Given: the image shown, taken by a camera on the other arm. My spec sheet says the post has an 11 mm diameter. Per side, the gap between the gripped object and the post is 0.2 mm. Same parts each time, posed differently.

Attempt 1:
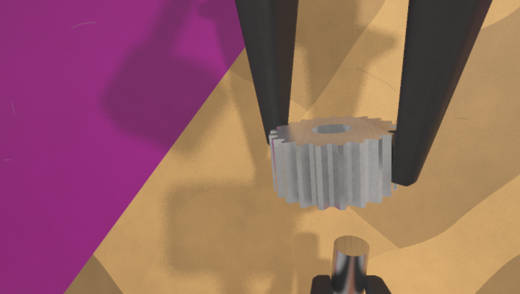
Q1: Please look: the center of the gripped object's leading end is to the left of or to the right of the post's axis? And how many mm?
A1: Left, 7 mm
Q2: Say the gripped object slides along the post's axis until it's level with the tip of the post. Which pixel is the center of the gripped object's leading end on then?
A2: (329, 239)
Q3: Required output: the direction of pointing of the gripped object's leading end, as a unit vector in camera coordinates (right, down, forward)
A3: [0.09, 0.95, 0.30]

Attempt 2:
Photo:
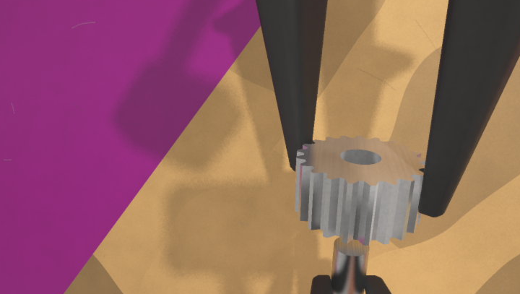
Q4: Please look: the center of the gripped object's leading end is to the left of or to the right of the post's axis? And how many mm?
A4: 0 mm
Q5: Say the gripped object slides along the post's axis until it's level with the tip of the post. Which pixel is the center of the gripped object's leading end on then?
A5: (351, 245)
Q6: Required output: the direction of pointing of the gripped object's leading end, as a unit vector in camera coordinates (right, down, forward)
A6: [0.00, 0.92, 0.40]

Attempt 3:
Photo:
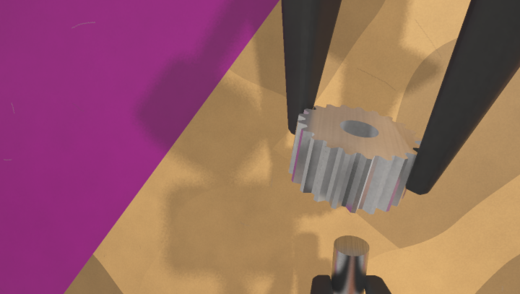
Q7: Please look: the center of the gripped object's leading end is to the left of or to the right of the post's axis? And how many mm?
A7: Left, 4 mm
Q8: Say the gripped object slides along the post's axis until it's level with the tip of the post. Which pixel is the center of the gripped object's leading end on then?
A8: (340, 230)
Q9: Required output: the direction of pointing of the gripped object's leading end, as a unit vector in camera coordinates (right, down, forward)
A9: [-0.13, 0.85, 0.50]

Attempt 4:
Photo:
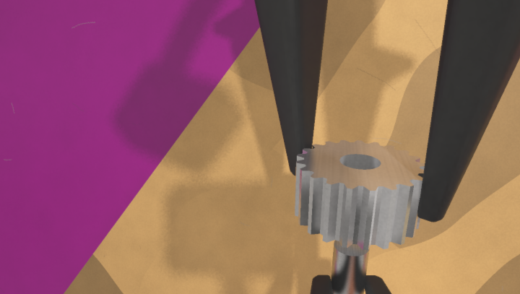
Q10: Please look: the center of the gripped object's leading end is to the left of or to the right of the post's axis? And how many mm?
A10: 0 mm
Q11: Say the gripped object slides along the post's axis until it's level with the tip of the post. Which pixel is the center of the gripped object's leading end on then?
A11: (351, 245)
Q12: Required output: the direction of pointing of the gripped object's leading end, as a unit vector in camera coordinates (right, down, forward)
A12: [0.00, 0.92, 0.39]

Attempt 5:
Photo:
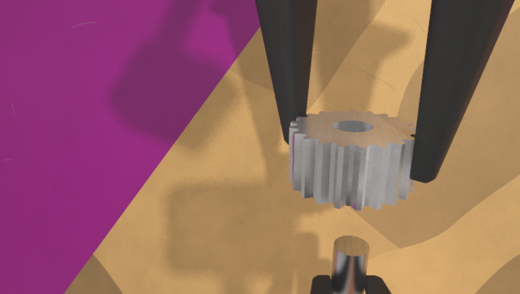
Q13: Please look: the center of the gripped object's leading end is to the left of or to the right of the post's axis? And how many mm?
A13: Left, 3 mm
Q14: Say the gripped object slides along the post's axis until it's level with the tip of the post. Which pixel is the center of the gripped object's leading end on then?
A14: (343, 237)
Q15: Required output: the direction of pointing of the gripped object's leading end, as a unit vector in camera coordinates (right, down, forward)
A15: [0.01, 0.92, 0.38]

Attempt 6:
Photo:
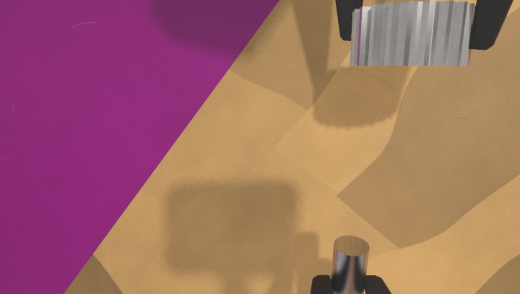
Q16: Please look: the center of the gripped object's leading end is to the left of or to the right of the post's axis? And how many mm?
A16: Right, 10 mm
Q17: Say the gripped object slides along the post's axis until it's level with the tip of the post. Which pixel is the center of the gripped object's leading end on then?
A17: (387, 202)
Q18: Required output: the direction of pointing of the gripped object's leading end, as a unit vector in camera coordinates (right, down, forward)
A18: [0.00, 0.97, 0.25]
